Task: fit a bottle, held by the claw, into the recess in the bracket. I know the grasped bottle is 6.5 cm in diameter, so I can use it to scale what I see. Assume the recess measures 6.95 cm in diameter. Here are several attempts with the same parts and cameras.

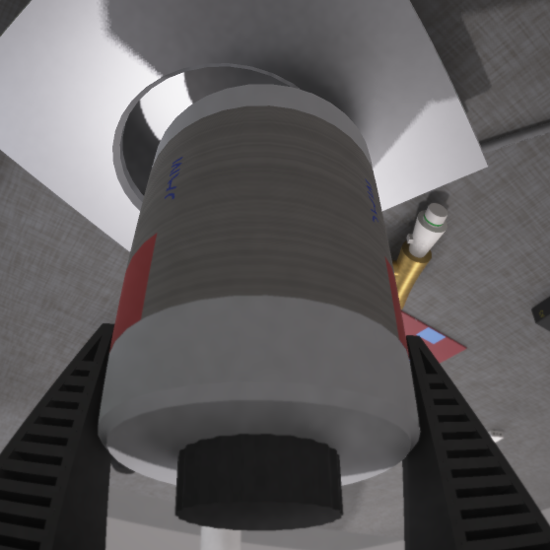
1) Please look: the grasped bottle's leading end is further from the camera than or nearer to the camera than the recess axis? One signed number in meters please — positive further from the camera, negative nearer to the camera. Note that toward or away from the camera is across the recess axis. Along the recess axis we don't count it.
-0.0049
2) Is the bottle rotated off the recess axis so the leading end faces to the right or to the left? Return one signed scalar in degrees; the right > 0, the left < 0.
-2
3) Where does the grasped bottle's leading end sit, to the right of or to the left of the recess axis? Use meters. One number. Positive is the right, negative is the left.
+0.0121
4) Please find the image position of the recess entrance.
[224, 166]
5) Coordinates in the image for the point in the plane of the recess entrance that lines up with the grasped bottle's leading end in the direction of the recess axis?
[263, 158]
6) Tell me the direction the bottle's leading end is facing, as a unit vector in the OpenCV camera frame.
[-0.03, -0.84, 0.55]

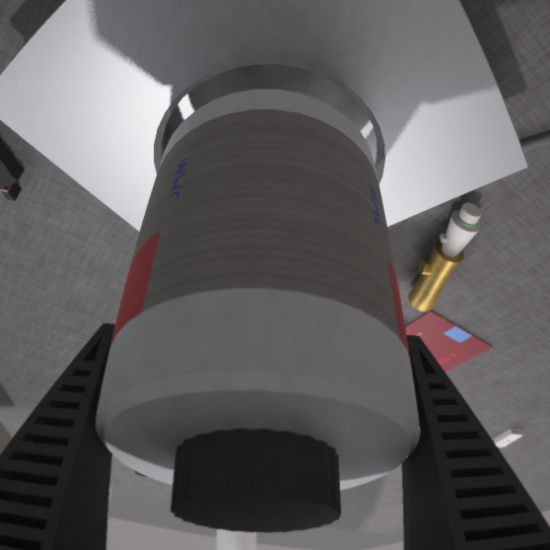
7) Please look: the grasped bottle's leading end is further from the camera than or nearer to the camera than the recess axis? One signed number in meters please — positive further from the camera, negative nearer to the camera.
0.0000
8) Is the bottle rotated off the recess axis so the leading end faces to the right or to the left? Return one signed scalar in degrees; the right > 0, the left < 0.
0
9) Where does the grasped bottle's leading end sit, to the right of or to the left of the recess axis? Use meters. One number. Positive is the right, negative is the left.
0.0000
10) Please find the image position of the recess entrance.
[268, 166]
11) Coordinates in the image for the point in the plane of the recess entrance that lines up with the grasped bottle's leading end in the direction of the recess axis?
[268, 166]
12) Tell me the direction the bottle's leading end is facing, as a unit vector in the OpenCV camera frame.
[-0.01, -0.82, 0.58]

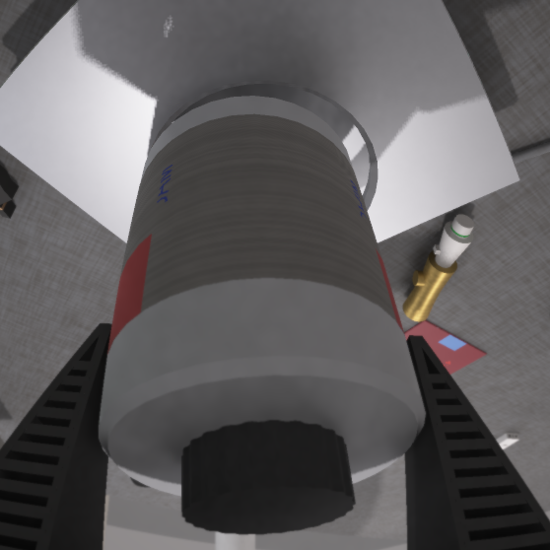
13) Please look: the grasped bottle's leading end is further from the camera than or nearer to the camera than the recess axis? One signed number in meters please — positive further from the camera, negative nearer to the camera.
-0.0016
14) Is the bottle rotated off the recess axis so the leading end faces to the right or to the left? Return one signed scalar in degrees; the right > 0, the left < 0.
-4
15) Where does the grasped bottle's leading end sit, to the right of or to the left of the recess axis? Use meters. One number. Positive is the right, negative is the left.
-0.0045
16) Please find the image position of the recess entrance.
[262, 184]
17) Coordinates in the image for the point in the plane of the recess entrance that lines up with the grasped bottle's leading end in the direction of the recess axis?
[248, 179]
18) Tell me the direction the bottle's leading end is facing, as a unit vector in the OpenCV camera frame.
[-0.10, -0.78, 0.61]

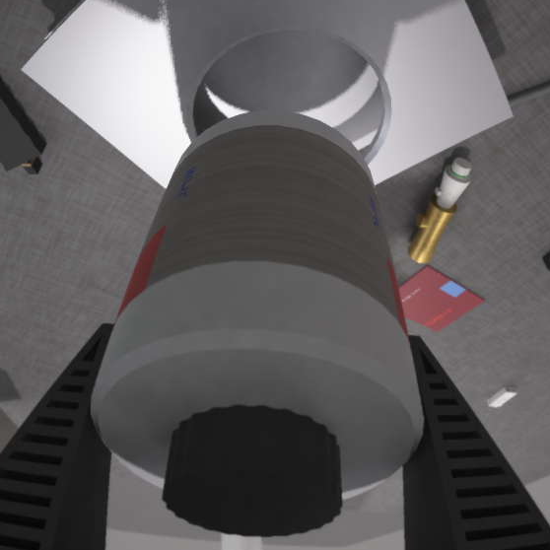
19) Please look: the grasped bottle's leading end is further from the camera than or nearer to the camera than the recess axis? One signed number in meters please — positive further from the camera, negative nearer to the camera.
+0.0085
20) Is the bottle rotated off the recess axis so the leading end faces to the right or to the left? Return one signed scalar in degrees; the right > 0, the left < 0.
+5
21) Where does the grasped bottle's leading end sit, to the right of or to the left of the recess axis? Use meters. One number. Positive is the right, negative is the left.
-0.0091
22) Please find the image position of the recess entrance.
[290, 121]
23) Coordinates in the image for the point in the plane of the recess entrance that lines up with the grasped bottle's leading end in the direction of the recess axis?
[267, 143]
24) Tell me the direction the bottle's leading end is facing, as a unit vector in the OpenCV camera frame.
[0.00, -0.72, 0.70]

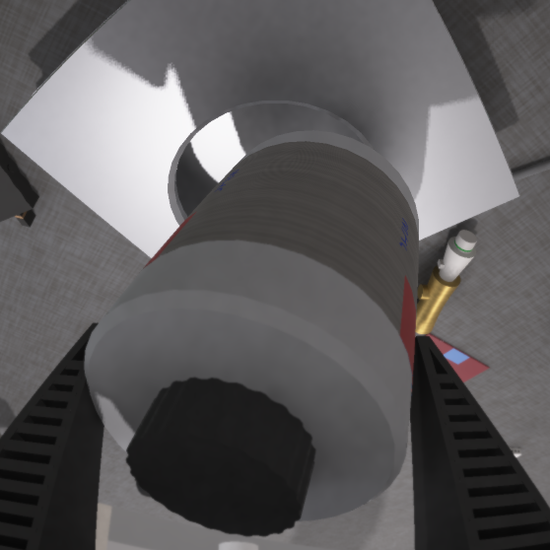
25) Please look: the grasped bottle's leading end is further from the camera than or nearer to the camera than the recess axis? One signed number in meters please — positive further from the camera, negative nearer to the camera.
+0.0026
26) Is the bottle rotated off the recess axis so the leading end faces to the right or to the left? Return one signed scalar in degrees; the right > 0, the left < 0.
+13
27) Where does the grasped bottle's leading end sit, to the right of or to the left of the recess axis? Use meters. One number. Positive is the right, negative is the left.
+0.0135
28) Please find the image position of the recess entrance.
[276, 198]
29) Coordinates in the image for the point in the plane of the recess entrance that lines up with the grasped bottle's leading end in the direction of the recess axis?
[316, 203]
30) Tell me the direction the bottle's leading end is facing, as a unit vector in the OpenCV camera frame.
[0.22, -0.61, 0.76]

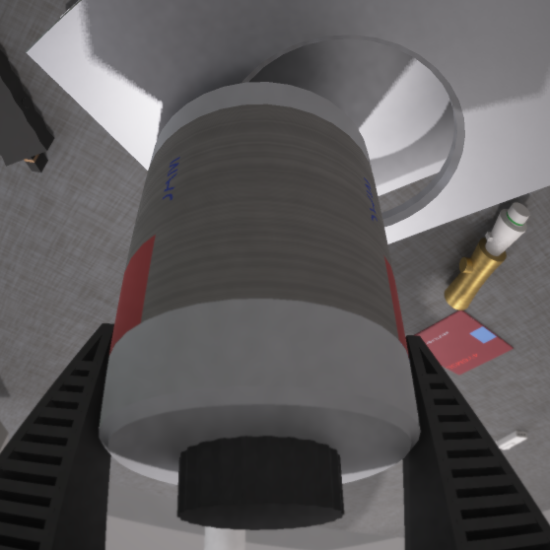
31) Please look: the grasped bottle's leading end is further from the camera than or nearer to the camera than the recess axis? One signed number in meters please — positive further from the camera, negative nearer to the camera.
+0.0055
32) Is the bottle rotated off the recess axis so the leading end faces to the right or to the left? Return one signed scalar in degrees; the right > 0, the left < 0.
-2
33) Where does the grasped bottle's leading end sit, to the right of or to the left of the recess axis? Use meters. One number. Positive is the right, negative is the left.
-0.0253
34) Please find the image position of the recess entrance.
[344, 148]
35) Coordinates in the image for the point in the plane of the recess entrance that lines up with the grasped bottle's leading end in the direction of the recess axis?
[260, 165]
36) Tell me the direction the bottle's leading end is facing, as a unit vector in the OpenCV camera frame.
[-0.04, -0.85, 0.53]

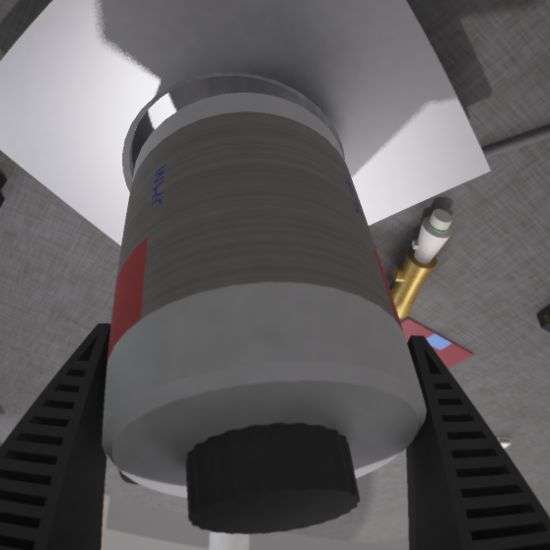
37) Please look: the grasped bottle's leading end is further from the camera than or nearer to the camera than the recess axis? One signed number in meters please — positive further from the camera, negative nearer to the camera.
-0.0037
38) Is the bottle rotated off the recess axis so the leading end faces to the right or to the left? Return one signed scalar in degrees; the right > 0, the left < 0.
-7
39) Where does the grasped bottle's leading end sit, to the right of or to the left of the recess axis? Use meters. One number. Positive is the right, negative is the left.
+0.0028
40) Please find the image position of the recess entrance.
[232, 174]
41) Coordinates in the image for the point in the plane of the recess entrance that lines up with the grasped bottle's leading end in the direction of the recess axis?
[241, 166]
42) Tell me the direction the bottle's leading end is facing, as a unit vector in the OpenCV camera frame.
[-0.14, -0.80, 0.59]

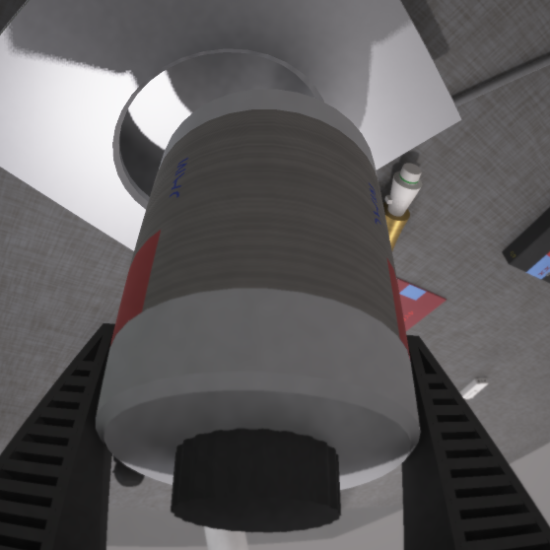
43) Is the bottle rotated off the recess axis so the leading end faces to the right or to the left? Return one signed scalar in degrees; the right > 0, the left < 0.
+11
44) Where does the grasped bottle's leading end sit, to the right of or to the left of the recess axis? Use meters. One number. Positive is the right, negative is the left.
+0.0117
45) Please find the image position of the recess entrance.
[223, 149]
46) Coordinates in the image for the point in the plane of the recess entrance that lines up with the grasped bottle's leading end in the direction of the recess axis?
[258, 144]
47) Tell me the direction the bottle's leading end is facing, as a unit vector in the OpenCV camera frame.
[-0.01, -0.82, 0.58]
